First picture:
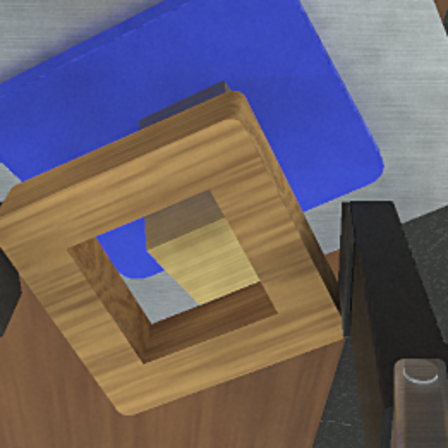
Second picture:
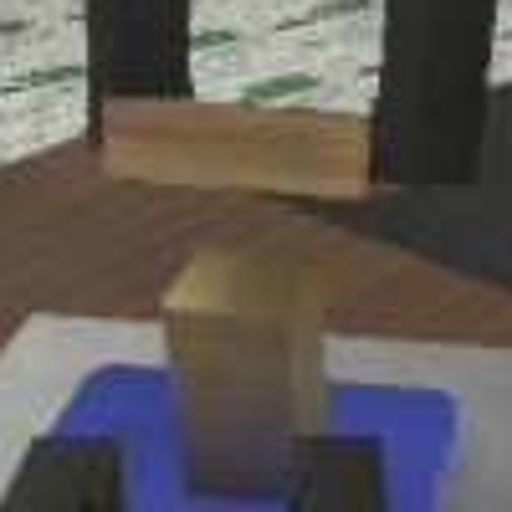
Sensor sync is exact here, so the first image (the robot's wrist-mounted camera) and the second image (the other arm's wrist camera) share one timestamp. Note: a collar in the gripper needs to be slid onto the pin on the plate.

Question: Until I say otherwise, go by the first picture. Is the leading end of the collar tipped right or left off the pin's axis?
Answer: right
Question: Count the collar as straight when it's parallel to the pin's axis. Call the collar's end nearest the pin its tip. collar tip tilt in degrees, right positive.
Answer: 7
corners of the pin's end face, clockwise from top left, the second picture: x=198, y=247, x=318, y=255, x=287, y=316, x=159, y=307
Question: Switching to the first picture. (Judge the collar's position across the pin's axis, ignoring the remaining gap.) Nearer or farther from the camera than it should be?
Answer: nearer
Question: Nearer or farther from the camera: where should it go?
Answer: farther
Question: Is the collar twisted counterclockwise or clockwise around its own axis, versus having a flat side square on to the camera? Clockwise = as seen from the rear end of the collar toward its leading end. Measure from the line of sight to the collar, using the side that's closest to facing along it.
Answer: counterclockwise
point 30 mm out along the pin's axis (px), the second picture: x=226, y=128
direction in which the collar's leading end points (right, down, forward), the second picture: [-0.06, 0.96, 0.28]
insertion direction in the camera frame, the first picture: [-0.14, -0.75, 0.65]
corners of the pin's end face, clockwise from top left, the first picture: x=146, y=251, x=245, y=208, x=291, y=268, x=199, y=305
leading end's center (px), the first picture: x=181, y=244
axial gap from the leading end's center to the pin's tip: 10.8 mm
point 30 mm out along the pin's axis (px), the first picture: x=236, y=374
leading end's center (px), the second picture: x=269, y=181
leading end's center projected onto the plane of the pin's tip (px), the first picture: x=177, y=205
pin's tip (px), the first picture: x=221, y=259
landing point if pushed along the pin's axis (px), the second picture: x=273, y=231
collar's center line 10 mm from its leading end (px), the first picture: x=176, y=271
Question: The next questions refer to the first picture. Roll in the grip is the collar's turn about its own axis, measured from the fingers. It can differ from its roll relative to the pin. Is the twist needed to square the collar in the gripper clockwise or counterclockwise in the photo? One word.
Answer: clockwise
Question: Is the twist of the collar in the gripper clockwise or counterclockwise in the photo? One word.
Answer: counterclockwise
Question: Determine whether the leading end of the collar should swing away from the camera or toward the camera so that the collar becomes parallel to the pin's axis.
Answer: toward
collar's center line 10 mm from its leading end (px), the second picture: x=271, y=128
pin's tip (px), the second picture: x=241, y=280
